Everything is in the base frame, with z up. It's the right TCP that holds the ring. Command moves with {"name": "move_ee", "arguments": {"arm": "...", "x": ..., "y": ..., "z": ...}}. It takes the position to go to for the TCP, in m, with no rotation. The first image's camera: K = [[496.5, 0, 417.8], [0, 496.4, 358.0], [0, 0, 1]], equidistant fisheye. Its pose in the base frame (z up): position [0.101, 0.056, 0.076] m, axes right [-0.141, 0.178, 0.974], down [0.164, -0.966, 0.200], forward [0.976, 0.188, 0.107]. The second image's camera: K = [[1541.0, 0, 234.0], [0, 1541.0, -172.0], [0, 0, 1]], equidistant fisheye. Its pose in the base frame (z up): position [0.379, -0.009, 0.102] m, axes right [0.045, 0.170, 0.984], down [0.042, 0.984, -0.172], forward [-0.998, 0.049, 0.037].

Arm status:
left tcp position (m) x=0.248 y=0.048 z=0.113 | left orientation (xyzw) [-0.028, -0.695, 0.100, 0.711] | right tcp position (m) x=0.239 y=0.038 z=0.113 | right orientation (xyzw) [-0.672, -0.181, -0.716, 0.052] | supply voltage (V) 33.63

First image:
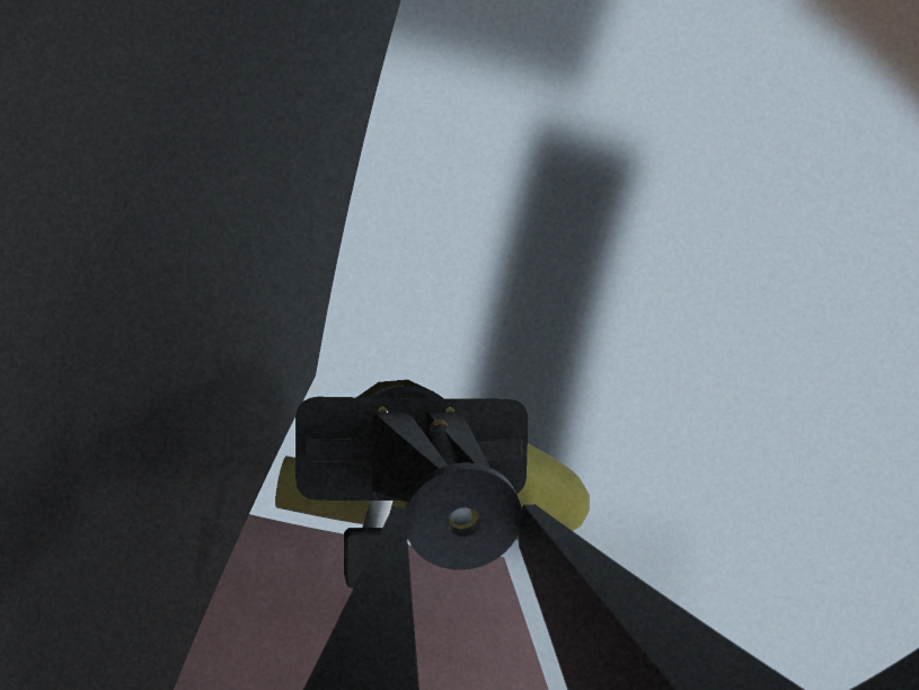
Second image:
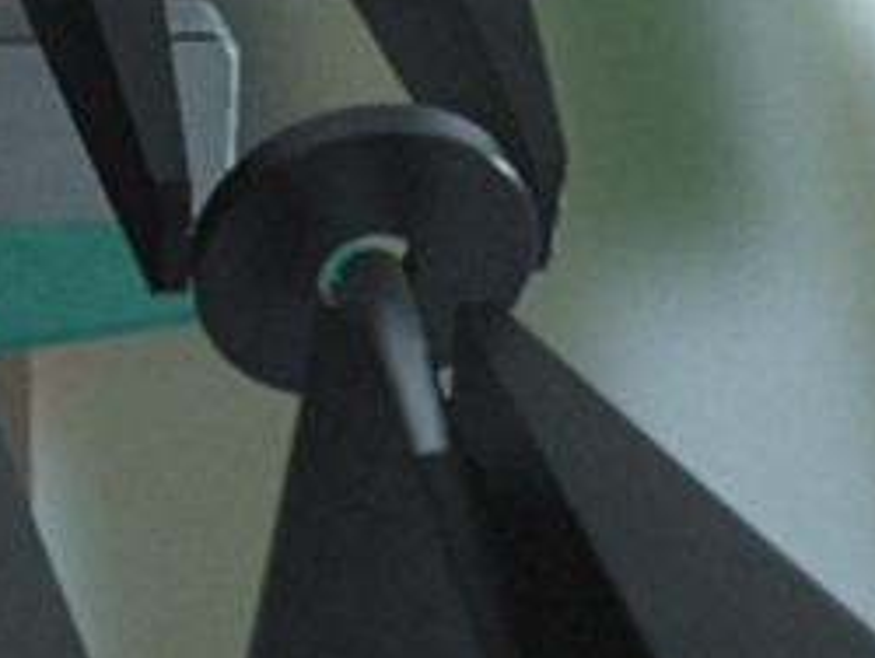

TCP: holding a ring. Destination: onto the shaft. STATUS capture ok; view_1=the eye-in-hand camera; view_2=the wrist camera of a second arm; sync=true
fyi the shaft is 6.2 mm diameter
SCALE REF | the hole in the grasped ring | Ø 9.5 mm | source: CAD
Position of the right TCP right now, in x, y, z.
x=0.239 y=0.038 z=0.113
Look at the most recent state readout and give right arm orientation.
[-0.672, -0.181, -0.716, 0.052]
